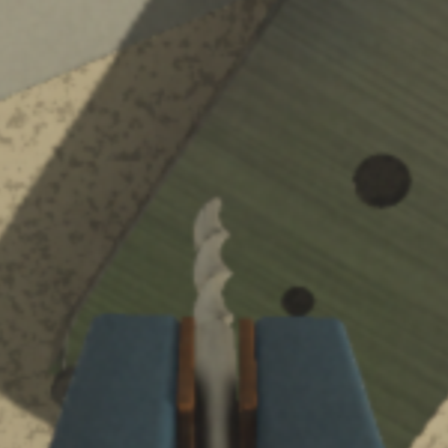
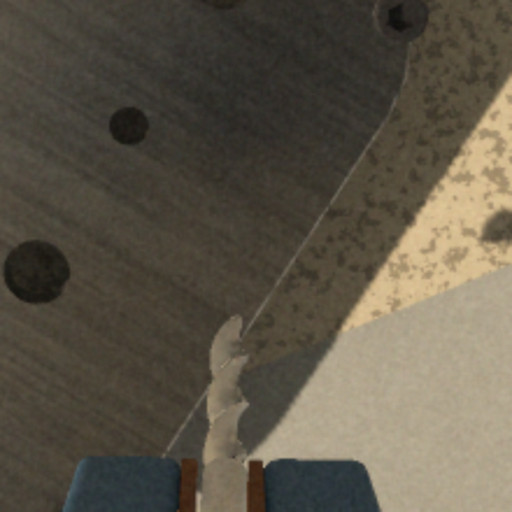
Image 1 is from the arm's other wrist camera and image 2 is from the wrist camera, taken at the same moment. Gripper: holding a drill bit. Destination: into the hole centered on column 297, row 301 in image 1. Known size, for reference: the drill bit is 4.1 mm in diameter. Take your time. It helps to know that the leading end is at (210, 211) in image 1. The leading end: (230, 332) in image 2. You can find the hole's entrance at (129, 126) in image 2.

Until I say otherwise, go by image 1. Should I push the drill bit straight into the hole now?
Not yet. Move the drill bit 10.5 mm right and 19.9 mm farther from the camera. Then guide it straight in.
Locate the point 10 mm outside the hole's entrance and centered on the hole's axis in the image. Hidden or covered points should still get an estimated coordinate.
(302, 340)
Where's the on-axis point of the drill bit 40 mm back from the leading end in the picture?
(215, 381)
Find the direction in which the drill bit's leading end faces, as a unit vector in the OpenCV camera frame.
[0.02, -0.17, 0.98]
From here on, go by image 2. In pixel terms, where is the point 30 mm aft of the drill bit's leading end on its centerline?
(225, 469)
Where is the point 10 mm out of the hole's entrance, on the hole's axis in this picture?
(123, 149)
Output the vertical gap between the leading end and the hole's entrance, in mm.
13.3 mm
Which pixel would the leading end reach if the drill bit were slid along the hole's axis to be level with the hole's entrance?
(231, 288)
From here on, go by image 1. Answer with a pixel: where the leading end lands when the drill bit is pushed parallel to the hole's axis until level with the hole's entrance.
(211, 167)
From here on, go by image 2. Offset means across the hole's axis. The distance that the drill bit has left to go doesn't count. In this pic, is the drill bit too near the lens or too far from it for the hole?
Too far
